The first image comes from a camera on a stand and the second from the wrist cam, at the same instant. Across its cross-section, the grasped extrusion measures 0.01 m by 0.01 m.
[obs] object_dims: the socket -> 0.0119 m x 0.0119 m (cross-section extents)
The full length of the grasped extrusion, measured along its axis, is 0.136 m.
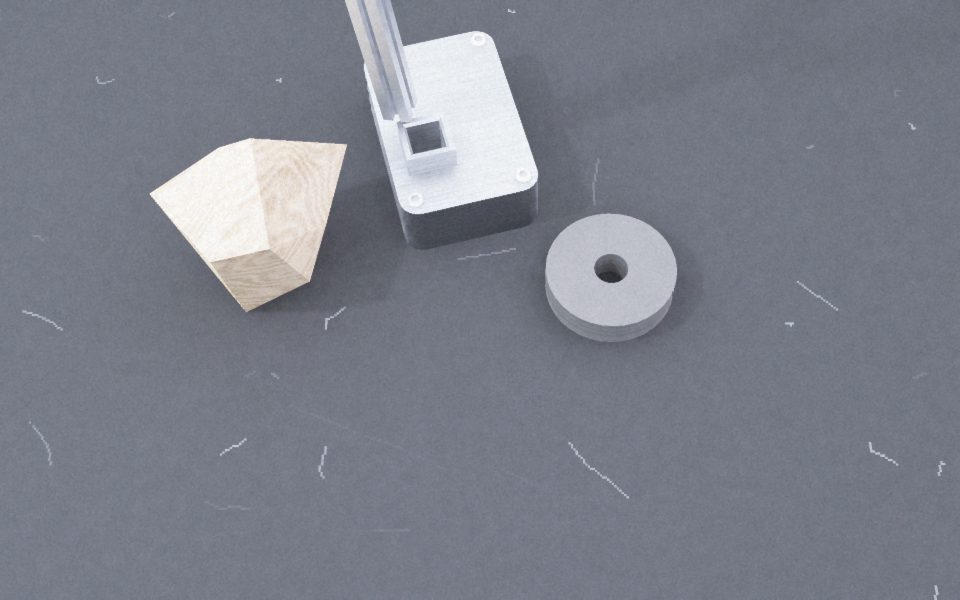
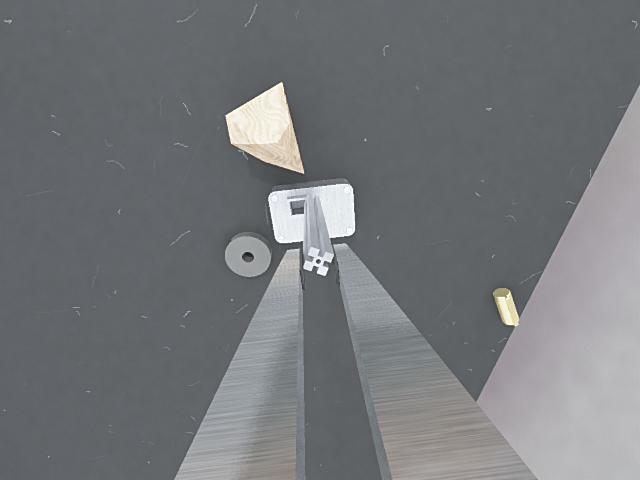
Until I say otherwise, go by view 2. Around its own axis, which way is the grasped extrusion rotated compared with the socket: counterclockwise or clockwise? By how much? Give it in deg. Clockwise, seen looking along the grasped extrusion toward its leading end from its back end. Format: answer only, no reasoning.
clockwise, 27°
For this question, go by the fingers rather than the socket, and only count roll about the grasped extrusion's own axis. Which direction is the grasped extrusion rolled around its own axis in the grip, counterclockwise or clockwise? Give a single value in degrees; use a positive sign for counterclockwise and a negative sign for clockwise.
-27
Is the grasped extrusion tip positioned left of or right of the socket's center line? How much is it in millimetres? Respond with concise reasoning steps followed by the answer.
Leading end at (311, 199), socket at (298, 208)
Gap along the axis ≈ 1.4 mm
Pushed straight in, it lands at (311, 199)
Its miss has a component of 13.8 px right
Scale that way ≈ 1.17 px/mm
Offset = 13.8 / 1.17 = 11.8 mm
Final answer: right, 11.8 mm
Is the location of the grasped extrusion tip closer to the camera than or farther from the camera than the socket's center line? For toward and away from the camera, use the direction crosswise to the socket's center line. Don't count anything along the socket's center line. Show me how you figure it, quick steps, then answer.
View 2: leading end at (311, 199), socket at (298, 208)
View 1: leading end at (400, 109), socket at (425, 135)
Let g be the gap along the axis, d the offset away from view 2's camera, and s the offset to the right in view 2
s ≈ 11.8 mm
In view 2 it looks -7.4 mm out along the axis: 0.3 g + 0.95 d - 0.07 s = -7.4
In view 1 it looks 9.9 mm out along the axis: 0.61 g + 0.04 d + 0.79 s = 9.9
Solving: g = 1.4 mm, d = -7.4 mm
Final answer: closer
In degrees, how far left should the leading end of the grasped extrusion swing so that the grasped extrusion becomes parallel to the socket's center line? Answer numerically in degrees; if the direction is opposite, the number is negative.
1
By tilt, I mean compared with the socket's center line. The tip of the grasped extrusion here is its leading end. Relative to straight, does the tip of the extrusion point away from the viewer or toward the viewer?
away
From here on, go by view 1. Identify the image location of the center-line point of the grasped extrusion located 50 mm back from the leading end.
(372, 13)
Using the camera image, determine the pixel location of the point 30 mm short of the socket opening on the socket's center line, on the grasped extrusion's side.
(419, 79)
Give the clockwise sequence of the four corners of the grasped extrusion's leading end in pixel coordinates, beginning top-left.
(390, 96), (417, 99), (410, 122), (383, 119)
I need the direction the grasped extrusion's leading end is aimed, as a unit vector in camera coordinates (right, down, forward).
[0.12, 0.46, 0.88]
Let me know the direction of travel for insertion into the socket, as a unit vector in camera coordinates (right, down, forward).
[0.03, 0.49, 0.87]
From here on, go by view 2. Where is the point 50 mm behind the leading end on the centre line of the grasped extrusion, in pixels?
(313, 213)
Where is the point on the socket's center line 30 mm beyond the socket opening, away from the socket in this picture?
(297, 219)
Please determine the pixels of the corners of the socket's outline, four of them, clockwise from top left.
(290, 202), (304, 200), (305, 213), (292, 215)
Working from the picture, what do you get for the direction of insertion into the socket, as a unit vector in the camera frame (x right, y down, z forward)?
[-0.06, -0.40, 0.92]
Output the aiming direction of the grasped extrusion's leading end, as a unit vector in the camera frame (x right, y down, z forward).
[-0.05, -0.31, 0.95]
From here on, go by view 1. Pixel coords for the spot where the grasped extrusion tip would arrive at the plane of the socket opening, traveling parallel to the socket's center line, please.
(400, 112)
